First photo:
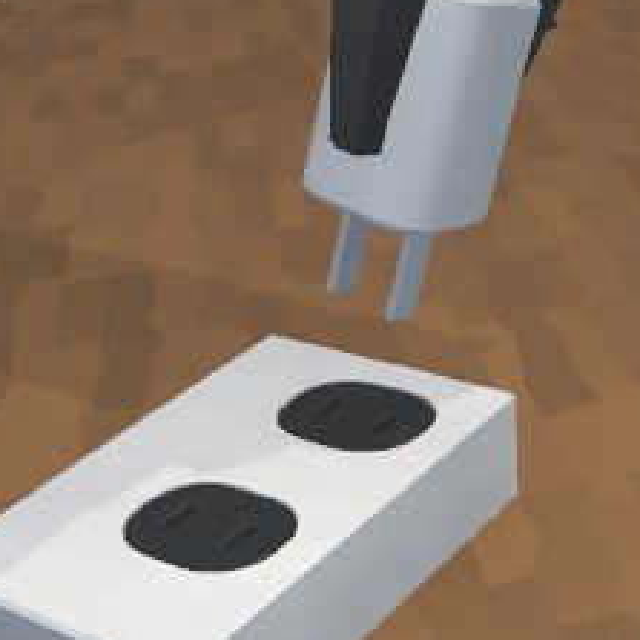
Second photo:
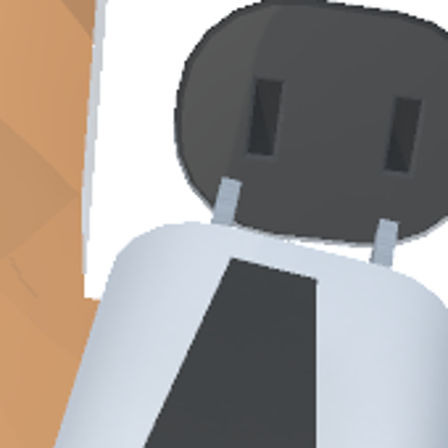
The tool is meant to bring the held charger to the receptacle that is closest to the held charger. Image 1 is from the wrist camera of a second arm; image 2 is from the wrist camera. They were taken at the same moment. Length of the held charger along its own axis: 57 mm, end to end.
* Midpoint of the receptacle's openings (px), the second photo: (335, 128)
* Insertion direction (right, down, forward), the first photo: [0.07, 0.83, 0.55]
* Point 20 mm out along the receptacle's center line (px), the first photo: (346, 312)
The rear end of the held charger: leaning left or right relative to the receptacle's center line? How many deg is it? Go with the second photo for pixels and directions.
15° left
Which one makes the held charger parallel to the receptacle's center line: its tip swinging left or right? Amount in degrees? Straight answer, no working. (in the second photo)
15° left
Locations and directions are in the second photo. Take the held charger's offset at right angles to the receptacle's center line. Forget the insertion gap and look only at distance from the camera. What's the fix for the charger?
Move it away from the camera.
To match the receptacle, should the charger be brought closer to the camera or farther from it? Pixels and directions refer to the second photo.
Farther
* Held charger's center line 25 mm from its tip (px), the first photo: (402, 164)
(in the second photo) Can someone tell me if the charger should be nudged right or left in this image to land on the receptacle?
It should be nudged right.
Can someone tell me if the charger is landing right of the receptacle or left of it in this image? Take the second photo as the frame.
It's landing left of it.
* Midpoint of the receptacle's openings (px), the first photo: (356, 414)
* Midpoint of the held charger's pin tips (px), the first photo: (369, 304)
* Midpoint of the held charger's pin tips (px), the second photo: (304, 228)
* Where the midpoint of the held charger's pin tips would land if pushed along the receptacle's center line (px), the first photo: (378, 422)
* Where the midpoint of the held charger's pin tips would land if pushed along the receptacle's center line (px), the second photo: (278, 116)
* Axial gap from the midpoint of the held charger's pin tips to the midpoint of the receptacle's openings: 23 mm
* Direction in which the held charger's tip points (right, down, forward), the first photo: [-0.23, 0.85, 0.47]
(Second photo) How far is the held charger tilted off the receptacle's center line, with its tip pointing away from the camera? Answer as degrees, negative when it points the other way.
-8
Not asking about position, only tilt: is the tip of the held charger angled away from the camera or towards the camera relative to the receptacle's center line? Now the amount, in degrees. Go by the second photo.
8° towards
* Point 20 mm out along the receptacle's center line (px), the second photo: (363, 226)
